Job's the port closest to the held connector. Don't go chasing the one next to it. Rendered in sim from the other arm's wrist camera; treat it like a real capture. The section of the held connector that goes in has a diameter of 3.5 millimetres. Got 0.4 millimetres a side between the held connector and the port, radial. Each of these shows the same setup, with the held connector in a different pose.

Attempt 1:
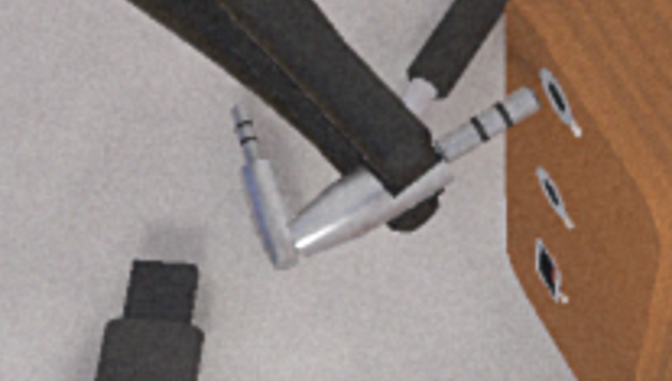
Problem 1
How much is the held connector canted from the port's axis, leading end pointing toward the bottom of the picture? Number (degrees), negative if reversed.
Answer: -4
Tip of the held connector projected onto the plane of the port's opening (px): [551, 87]

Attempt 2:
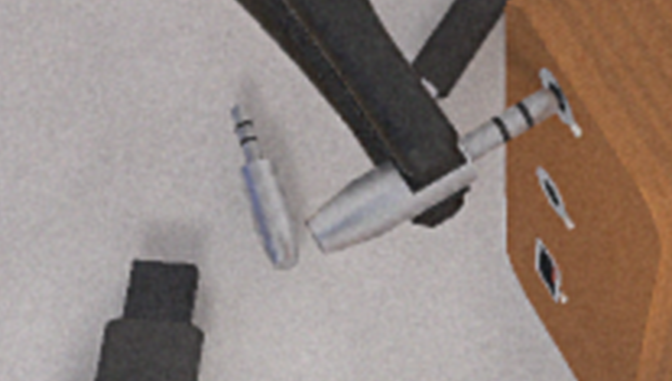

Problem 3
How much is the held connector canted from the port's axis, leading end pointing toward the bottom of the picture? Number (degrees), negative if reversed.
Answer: -3
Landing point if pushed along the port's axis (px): [556, 96]

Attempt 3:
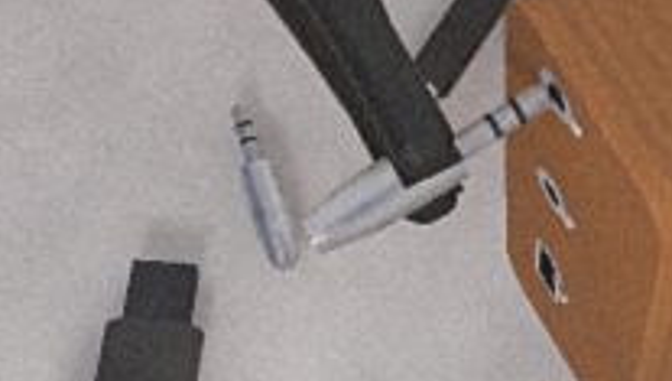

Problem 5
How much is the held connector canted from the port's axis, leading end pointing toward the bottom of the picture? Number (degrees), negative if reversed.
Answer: -4
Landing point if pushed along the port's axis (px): [552, 90]

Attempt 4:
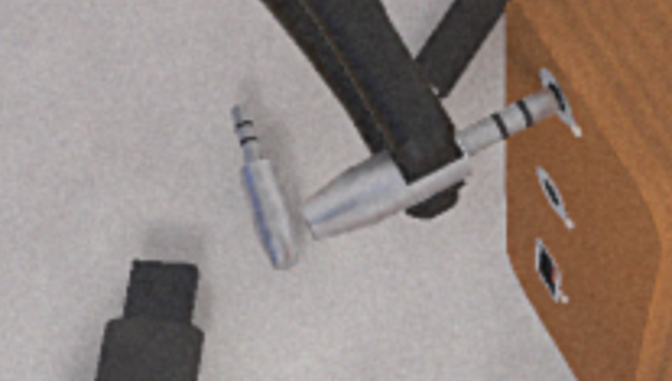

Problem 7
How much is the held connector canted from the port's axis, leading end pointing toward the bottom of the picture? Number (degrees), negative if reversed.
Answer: 0
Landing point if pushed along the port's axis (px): [556, 96]
